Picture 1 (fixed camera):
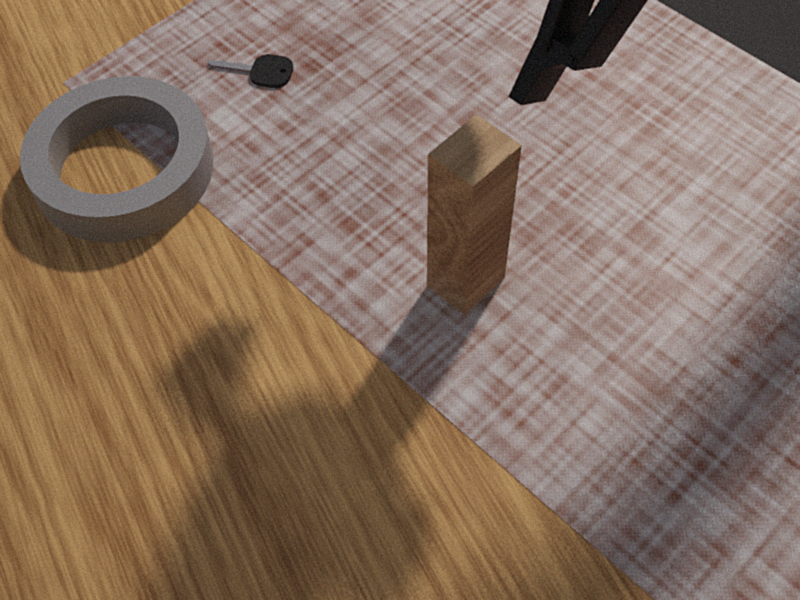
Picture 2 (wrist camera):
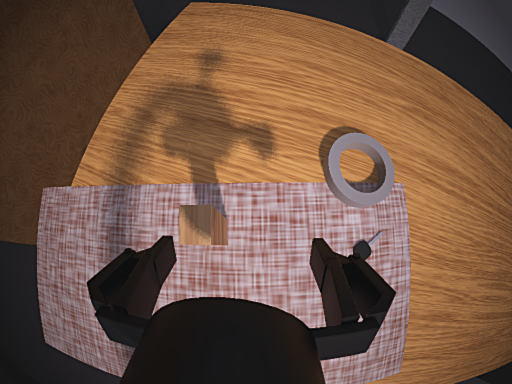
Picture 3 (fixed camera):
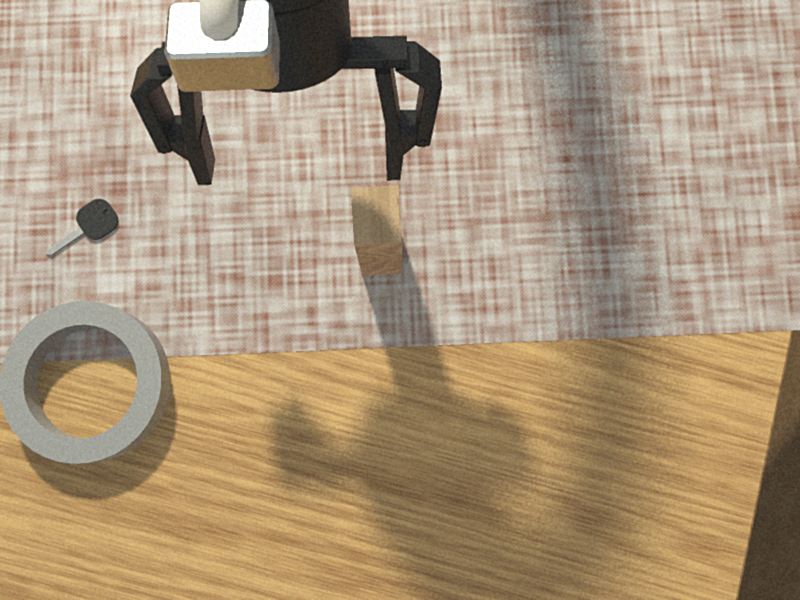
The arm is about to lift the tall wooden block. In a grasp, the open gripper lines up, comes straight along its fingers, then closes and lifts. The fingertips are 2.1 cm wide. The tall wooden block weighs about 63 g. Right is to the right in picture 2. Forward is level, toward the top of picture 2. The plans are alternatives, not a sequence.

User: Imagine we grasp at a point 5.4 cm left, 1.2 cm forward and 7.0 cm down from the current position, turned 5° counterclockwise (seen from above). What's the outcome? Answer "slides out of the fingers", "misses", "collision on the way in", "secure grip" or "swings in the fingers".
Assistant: secure grip

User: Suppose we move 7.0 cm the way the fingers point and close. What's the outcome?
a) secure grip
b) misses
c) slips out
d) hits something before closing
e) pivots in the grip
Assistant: d

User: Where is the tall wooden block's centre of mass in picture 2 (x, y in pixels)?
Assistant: (208, 229)

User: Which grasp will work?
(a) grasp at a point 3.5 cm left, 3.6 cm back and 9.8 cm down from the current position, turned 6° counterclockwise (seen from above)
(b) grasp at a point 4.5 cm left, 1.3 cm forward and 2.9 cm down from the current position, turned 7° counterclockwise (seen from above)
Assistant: (b)

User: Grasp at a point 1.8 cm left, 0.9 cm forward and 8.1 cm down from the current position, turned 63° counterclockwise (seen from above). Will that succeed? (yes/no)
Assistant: no

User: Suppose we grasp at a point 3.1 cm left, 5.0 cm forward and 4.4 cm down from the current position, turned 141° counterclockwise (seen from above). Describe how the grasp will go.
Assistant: A finger catches its edge, and pushes it aside.

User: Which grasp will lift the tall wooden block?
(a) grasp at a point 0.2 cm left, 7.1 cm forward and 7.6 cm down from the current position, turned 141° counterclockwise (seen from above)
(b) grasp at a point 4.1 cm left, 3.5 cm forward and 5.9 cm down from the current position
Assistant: (b)

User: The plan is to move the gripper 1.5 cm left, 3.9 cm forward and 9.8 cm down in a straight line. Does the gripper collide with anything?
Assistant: Yes

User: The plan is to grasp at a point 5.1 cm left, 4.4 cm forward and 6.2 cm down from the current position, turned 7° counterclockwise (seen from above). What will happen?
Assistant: It's held firmly, and lifts cleanly.

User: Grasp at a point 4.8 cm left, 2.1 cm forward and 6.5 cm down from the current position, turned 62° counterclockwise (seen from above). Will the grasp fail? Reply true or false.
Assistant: false

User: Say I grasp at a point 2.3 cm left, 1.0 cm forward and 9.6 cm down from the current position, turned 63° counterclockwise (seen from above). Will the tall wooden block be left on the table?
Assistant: Yes

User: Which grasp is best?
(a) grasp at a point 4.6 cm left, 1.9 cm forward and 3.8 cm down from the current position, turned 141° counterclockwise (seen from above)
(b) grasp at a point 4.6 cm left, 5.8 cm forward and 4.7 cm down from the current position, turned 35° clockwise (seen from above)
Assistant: (a)

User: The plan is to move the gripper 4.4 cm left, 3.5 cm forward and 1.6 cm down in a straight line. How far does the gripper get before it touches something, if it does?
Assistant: All the way
